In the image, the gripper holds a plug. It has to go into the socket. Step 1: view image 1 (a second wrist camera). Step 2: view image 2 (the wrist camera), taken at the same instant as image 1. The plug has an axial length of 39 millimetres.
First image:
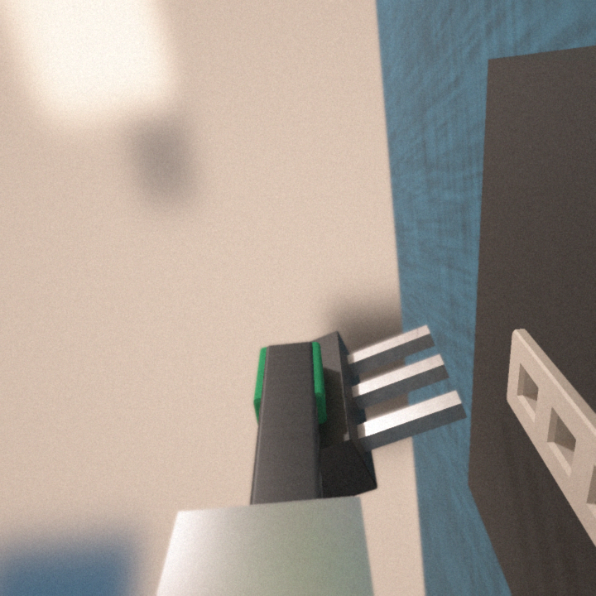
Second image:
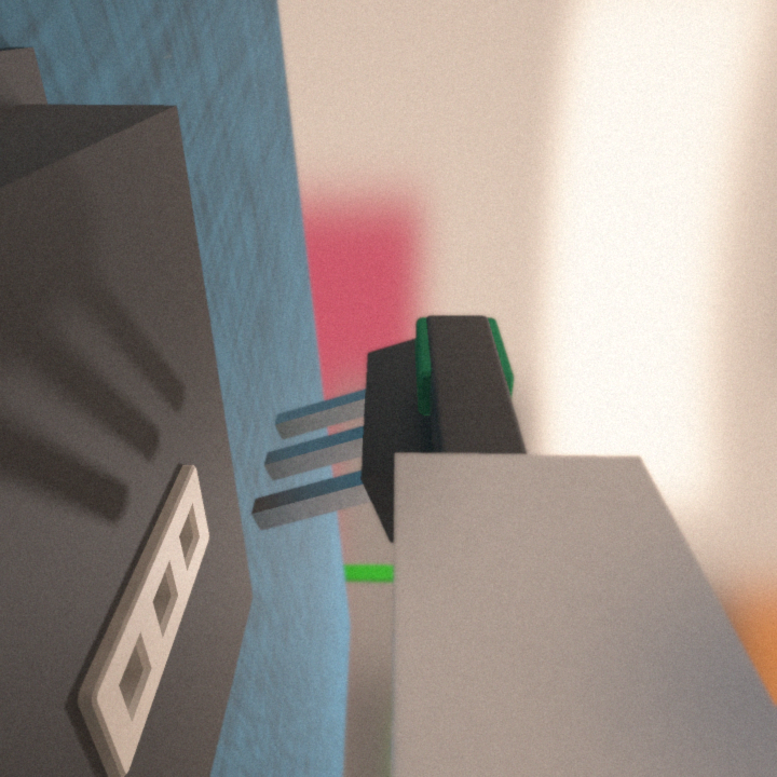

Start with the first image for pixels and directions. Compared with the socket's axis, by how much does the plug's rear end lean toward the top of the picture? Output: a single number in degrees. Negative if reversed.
-13.8
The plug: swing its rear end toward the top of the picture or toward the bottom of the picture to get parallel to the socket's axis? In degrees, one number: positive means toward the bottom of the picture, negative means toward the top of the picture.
-13.8
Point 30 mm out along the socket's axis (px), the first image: [361, 458]
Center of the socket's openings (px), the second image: [166, 598]
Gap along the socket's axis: 10 mm
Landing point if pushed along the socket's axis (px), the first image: [496, 360]
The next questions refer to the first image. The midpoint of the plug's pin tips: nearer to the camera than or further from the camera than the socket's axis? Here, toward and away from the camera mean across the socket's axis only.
Further
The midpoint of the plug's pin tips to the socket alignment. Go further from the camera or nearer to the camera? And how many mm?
22 mm nearer
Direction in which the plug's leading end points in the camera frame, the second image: [-0.95, 0.27, 0.16]
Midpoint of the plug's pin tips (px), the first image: [444, 365]
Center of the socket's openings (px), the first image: [560, 441]
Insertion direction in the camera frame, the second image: [-1.00, -0.01, 0.01]
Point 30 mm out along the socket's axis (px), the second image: [380, 600]
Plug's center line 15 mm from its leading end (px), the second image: [351, 443]
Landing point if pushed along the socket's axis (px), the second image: [209, 466]
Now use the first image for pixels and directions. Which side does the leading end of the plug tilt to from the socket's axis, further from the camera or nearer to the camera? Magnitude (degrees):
12.9° nearer
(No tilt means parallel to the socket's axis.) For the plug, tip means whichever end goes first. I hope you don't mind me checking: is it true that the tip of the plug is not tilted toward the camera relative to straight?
No
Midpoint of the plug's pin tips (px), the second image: [269, 466]
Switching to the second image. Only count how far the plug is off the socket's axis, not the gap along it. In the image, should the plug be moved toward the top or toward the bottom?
Bottom
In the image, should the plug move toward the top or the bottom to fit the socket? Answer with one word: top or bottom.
bottom
